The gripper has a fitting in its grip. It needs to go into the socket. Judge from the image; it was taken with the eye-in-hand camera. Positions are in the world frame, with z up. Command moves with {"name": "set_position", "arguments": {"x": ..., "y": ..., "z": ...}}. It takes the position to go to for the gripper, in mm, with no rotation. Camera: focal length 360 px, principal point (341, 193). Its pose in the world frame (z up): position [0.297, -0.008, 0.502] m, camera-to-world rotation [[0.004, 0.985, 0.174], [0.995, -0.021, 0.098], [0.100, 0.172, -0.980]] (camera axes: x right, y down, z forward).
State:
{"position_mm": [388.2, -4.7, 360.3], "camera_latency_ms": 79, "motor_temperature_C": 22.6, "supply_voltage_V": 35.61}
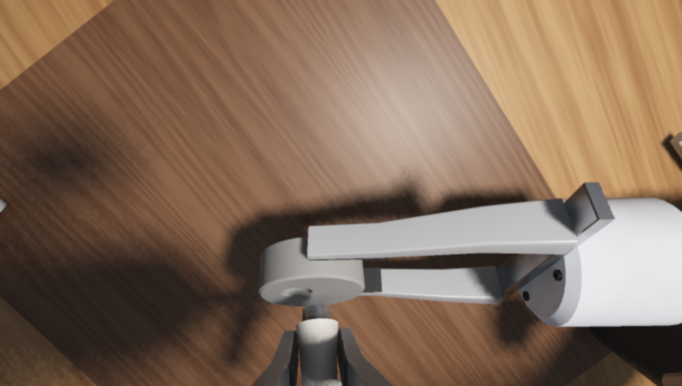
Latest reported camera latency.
79 ms
